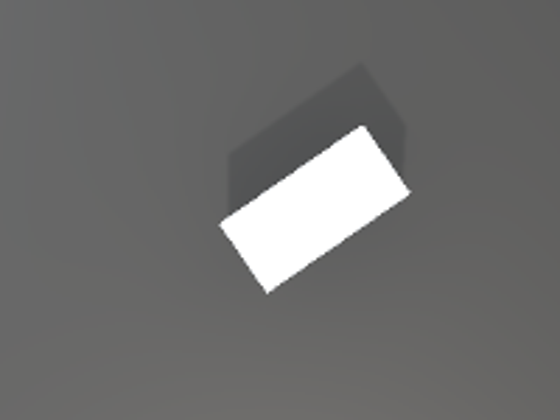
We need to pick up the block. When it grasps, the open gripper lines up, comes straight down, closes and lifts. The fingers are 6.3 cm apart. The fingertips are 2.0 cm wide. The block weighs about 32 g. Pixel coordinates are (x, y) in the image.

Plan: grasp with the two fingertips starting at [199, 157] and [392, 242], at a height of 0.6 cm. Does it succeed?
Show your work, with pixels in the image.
Way in: clear.
The fingers overlap it by 2.6 cm from their tips.
Width at the pads: 3.3 cm
Once gripped, the pads press on it head-on.
Weight: about 32 g
Center of mass: [315, 207], 0.0 cm horizontally from the middle of where it's gripped
The pads can hold that.
Answer: Yes.
